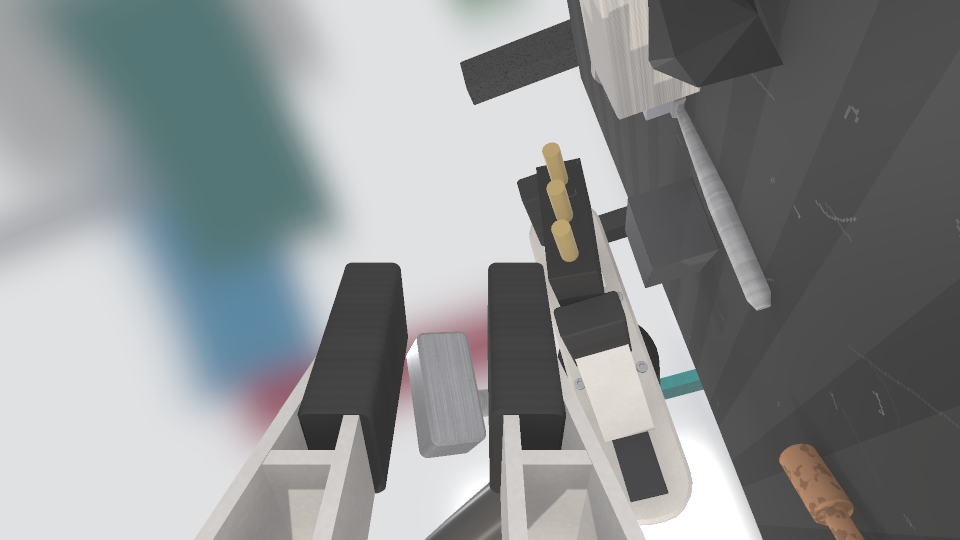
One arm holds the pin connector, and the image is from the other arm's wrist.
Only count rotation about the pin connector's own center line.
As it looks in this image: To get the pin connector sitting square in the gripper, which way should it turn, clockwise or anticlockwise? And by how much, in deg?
anticlockwise, 8.8°

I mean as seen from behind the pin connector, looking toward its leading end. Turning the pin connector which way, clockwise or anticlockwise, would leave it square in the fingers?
clockwise

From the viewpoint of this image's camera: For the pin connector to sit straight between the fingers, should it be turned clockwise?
no

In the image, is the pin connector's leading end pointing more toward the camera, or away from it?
toward

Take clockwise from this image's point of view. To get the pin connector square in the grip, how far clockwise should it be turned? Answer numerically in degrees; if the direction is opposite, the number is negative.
-8.8
